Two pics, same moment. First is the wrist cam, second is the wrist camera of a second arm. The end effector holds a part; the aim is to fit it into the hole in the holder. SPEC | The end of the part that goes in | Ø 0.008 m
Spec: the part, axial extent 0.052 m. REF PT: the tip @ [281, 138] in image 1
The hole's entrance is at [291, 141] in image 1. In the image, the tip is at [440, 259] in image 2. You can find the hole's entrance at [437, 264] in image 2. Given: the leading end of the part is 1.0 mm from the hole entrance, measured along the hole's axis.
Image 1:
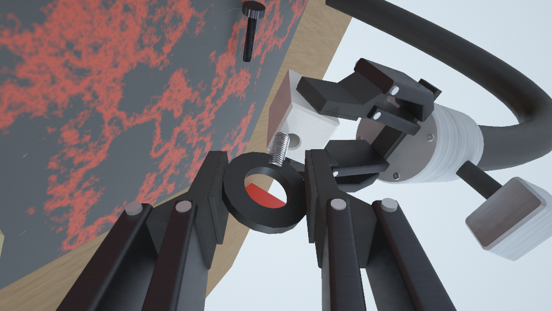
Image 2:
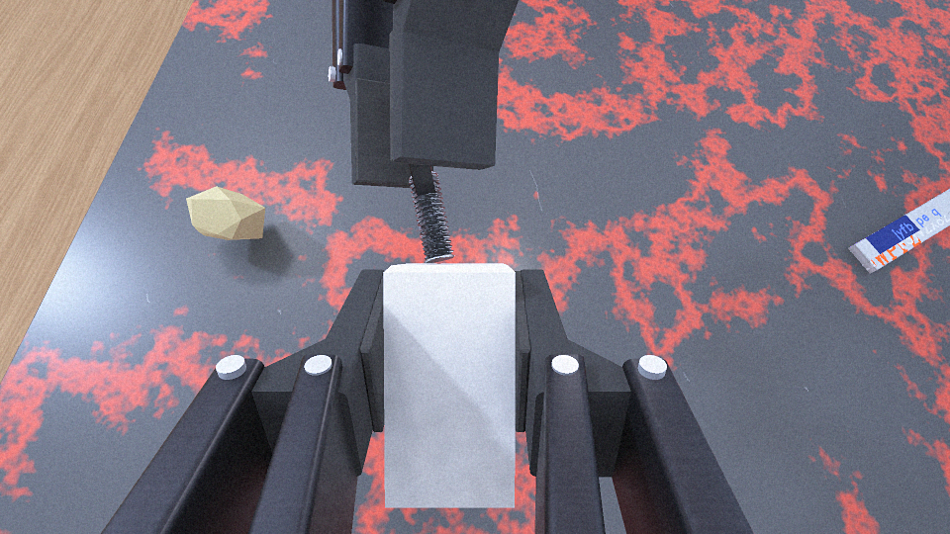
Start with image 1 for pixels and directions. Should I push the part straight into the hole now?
No. Tilt the part's tail end 11° right and 7° towards the camera, pivoting on its tip. Shift the part 4.5 mm right and 2.7 mm away from the camera. Then slide it straight in.
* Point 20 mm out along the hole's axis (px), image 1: [293, 164]
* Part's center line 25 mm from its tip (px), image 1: [271, 173]
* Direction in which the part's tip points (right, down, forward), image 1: [0.19, -0.65, 0.74]
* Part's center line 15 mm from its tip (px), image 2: [428, 203]
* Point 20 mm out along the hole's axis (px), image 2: [437, 182]
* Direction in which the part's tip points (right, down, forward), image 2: [0.20, 0.98, -0.08]
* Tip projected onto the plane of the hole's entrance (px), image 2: [440, 263]
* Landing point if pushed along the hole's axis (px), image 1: [281, 137]
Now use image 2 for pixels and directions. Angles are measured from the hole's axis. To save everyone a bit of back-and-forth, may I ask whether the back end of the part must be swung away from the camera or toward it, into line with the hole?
Toward
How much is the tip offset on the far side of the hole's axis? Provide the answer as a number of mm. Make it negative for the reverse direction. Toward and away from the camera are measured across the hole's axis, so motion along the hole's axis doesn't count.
5.3
